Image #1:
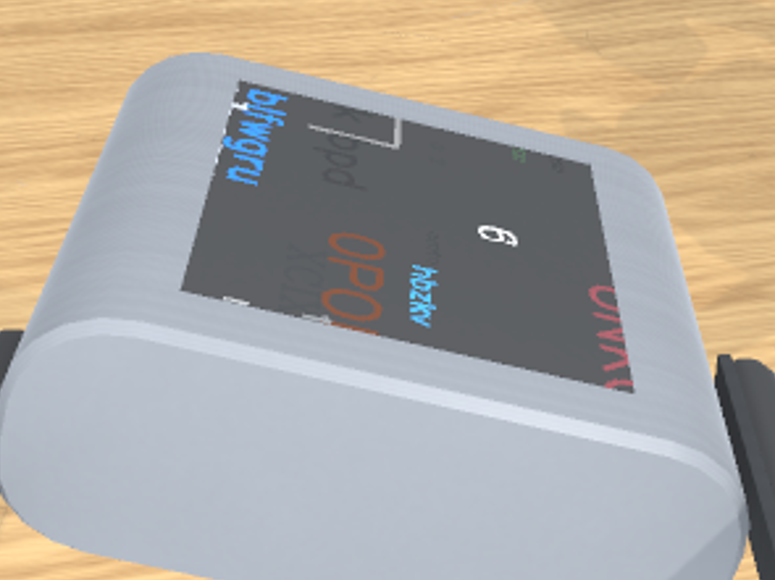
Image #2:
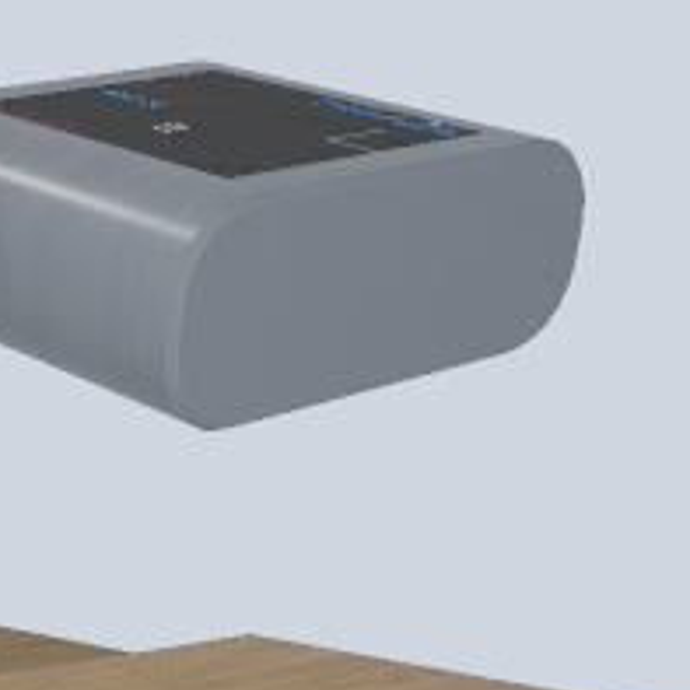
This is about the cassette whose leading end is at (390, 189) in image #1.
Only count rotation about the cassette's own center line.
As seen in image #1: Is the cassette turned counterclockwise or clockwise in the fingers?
clockwise
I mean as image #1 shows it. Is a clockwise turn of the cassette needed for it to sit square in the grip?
no
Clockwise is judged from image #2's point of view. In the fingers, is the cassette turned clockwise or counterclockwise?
counterclockwise
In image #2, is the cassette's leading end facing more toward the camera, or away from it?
toward
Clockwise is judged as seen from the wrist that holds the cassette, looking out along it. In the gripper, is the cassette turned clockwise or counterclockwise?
clockwise
